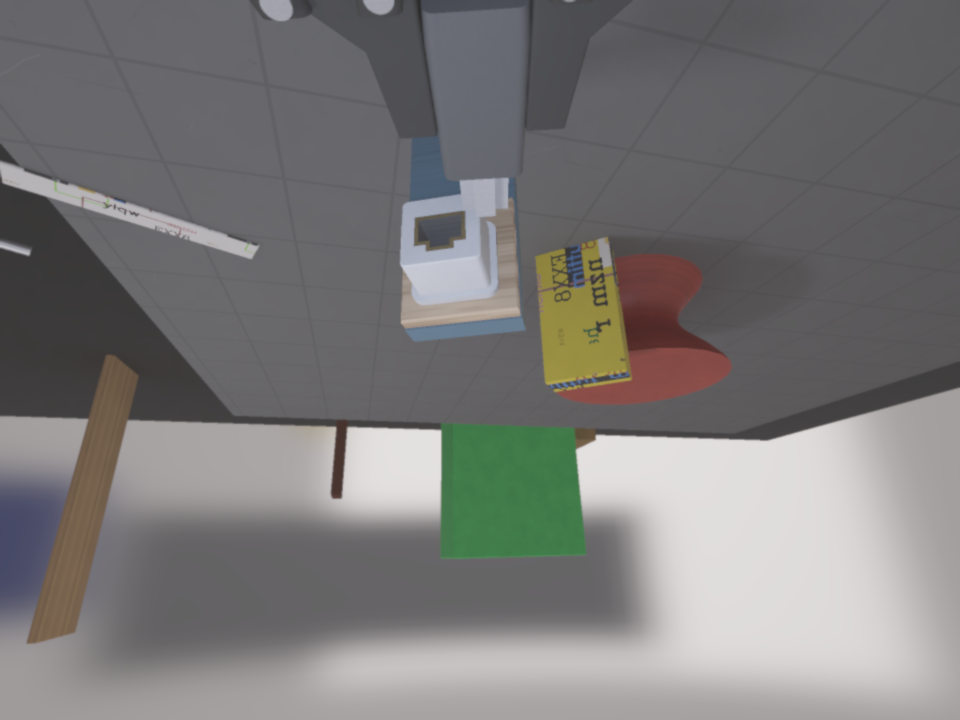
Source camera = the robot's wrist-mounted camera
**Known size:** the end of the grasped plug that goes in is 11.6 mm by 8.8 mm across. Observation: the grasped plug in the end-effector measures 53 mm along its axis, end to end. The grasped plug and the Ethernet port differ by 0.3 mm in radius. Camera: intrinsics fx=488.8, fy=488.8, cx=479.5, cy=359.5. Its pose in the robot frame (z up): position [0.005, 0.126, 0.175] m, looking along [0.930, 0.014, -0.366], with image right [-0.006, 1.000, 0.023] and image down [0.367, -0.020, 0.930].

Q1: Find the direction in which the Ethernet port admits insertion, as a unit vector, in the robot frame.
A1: [0.98, 0.20, 0.00]

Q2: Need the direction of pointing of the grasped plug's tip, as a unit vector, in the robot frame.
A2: [1.00, 0.05, -0.02]

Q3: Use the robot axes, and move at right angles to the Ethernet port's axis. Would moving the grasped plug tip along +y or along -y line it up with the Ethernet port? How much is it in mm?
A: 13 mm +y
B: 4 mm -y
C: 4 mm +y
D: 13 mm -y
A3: D

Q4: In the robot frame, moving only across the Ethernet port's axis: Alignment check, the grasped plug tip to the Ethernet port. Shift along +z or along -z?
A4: +z

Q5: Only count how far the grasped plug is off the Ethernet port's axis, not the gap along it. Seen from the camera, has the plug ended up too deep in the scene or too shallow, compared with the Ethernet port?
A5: Too deep

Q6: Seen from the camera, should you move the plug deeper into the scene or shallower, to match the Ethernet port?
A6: Shallower

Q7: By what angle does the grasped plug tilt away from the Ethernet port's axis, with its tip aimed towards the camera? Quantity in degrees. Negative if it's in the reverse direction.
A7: -3

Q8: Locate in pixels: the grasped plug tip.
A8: [484, 199]

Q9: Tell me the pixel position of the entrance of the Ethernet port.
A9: [439, 228]

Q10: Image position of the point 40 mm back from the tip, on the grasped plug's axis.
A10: [478, 58]

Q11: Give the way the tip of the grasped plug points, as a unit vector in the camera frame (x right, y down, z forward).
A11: [0.04, 0.35, 0.94]

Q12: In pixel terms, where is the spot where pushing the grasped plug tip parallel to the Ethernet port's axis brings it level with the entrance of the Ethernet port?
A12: [487, 207]
